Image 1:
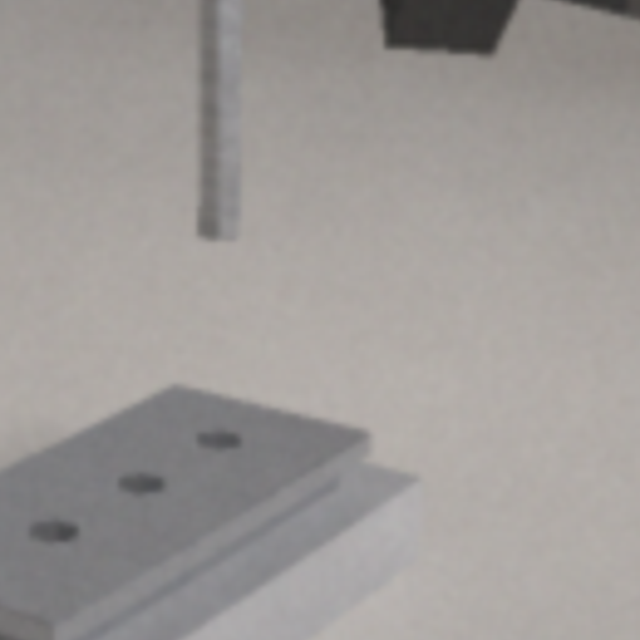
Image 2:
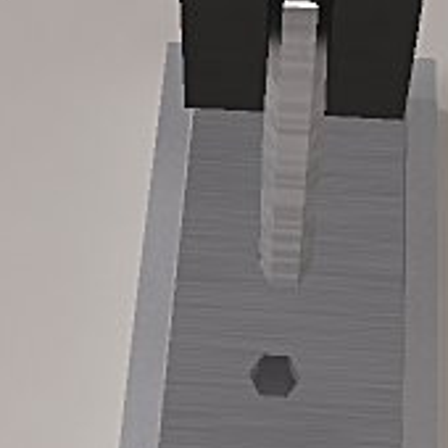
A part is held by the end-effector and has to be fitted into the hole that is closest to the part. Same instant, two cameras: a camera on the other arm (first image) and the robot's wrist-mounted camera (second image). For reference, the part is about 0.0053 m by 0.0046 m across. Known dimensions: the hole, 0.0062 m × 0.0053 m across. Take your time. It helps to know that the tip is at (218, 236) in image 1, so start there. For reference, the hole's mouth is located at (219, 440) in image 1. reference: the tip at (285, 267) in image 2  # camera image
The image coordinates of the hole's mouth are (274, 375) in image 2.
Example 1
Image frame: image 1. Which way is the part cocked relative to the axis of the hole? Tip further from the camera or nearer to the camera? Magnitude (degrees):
Further, 1°
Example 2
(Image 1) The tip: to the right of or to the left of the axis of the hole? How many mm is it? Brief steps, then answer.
Tip at (218, 236), hole at (219, 440)
Gap along the axis ≈ 24.6 mm
Pushed straight in, it lands at (214, 440)
Its miss has a component of 4.7 px to the left
Scale that way ≈ 8.59 px/mm
Offset = 4.7 / 8.59 = 0.5 mm
Answer: Left, 0.5 mm
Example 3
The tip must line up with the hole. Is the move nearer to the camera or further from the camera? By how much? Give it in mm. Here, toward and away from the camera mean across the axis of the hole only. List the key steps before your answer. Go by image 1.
Image 1: tip at (218, 236), hole at (219, 440)
Image 2: tip at (285, 267), hole at (274, 375)
Let g be the gap along the axis, d the offset away from image 1's camera, and s the offset to the right in image 1
s ≈ -0.6 mm
In image 1 it looks 22.8 mm out along the axis: 0.93 g + 0.37 d = 22.8
In image 2 it looks 11.1 mm out along the axis: 0.43 g - 0.76 d - 0.49 s = 11.1
Solving: g = 24.6 mm, d = -0.3 mm
Answer: Further, 0.3 mm
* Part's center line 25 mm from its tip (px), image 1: (221, 16)
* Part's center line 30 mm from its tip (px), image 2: (295, 88)
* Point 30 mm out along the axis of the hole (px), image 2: (283, 244)
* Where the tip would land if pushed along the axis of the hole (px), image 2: (277, 372)
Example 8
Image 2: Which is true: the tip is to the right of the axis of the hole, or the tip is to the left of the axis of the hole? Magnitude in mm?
Right, 0.3 mm
